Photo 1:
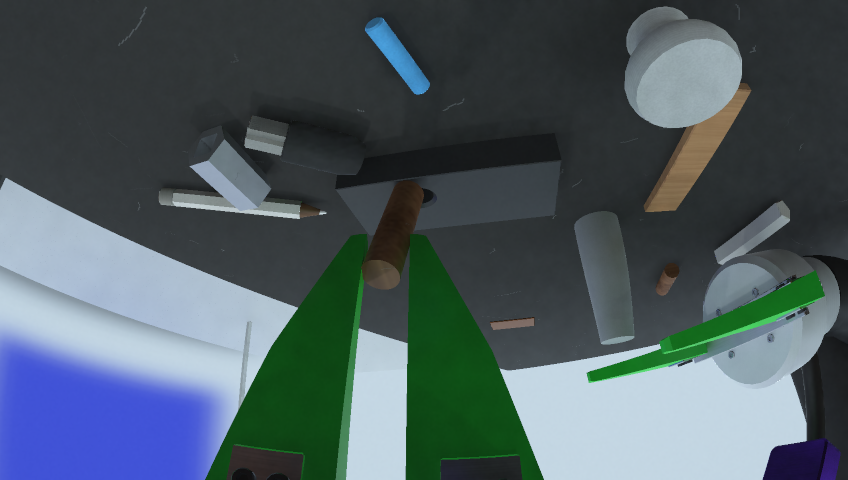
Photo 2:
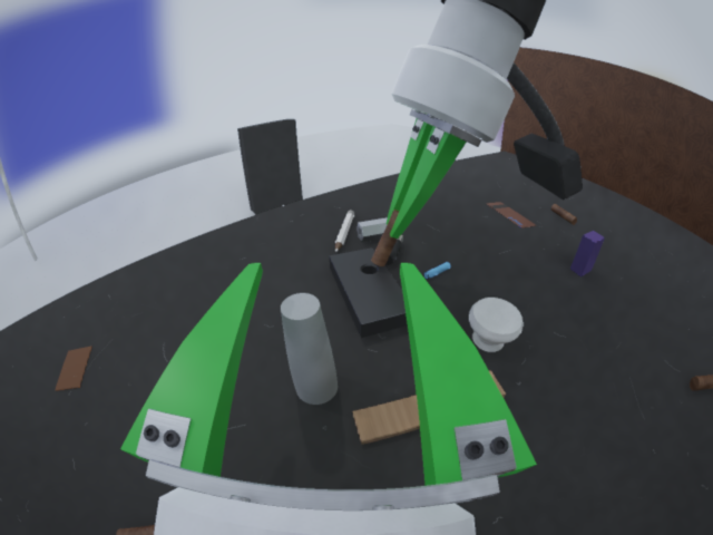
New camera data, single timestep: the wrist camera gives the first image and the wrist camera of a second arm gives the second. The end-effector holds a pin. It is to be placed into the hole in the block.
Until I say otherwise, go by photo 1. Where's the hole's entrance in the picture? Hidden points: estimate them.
(418, 198)

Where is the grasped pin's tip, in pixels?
(408, 194)

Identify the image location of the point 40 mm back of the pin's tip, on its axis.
(385, 259)

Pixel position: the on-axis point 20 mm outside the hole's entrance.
(418, 240)

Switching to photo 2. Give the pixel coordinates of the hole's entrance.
(369, 268)

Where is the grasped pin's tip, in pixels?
(377, 262)

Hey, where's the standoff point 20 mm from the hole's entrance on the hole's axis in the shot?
(369, 248)

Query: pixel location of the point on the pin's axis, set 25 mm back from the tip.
(389, 237)

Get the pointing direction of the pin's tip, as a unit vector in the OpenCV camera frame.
[-0.38, 0.85, 0.36]

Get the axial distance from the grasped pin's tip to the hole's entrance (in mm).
2.9 mm

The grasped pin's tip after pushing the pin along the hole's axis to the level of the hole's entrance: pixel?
(377, 265)

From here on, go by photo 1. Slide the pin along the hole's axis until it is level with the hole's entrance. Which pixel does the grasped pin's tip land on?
(408, 188)

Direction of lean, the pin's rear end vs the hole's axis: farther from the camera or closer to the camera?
closer

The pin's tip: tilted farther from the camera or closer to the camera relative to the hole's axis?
farther

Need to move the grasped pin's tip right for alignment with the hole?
yes

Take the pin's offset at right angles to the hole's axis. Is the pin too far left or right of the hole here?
left

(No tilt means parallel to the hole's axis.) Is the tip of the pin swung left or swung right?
It's swung right.

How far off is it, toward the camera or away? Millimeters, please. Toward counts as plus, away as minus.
+7.7 mm

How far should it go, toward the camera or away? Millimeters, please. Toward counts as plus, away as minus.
-7.7 mm
